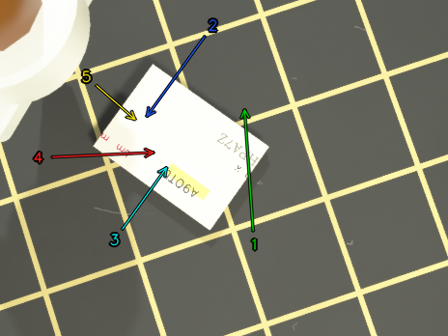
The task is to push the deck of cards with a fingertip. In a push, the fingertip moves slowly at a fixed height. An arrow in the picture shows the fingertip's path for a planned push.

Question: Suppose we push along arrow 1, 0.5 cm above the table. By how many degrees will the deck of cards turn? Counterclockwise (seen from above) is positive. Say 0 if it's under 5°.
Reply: 33
